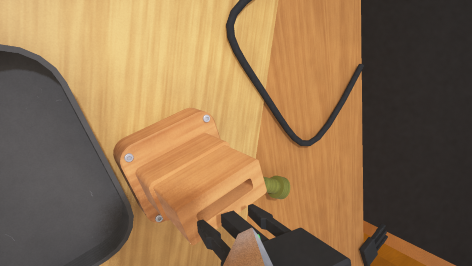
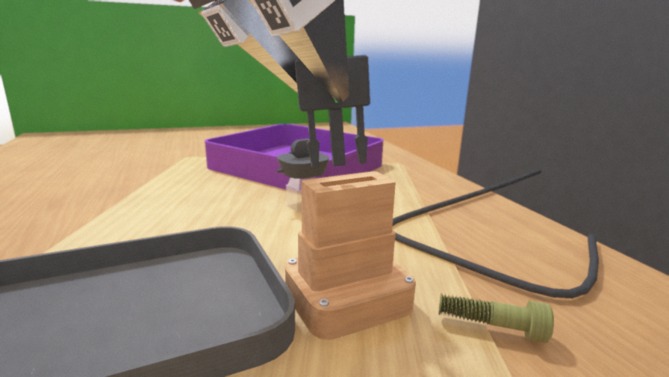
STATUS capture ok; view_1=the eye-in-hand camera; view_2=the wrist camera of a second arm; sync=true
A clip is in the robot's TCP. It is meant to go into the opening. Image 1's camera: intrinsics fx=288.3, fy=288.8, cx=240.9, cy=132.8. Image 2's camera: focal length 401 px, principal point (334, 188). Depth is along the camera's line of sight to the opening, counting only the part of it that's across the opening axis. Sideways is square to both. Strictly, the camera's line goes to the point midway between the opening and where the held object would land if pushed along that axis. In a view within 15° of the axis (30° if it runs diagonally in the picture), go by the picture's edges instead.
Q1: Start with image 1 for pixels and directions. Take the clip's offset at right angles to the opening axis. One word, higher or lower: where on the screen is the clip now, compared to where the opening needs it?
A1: lower

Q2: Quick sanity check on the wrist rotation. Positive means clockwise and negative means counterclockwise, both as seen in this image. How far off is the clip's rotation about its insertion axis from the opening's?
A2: 17°

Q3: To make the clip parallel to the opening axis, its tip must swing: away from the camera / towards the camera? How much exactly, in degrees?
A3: 6° towards

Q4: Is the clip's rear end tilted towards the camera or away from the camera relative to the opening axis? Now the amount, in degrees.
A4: 6° towards

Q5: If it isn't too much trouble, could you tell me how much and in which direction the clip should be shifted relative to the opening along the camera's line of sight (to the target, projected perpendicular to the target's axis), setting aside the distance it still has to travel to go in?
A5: 2.4 mm away from the camera

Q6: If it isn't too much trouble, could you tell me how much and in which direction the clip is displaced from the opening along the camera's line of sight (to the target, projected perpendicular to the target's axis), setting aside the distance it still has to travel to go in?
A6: 2.4 mm toward the camera

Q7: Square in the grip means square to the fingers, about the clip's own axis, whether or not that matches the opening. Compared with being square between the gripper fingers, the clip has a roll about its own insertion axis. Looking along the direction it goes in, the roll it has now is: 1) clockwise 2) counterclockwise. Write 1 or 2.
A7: 1
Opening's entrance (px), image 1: (226, 200)
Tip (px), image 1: (226, 217)
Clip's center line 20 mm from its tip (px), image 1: (252, 240)
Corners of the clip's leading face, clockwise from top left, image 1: (196, 221), (253, 203), (253, 214), (197, 233)
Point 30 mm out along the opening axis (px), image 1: (269, 232)
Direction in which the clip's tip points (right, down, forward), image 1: [-0.50, -0.16, 0.85]
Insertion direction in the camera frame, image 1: [-0.58, -0.21, 0.79]
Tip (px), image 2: (339, 164)
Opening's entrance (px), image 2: (349, 181)
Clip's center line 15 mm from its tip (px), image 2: (336, 134)
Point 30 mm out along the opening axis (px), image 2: (351, 122)
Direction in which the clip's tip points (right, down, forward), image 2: [0.07, 0.96, 0.28]
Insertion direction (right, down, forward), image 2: [-0.03, 0.94, 0.33]
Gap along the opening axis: 9.3 mm
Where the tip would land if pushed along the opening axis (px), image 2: (338, 182)
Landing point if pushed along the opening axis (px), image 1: (215, 208)

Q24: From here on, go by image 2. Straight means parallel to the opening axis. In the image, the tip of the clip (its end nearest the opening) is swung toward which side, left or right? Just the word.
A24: right
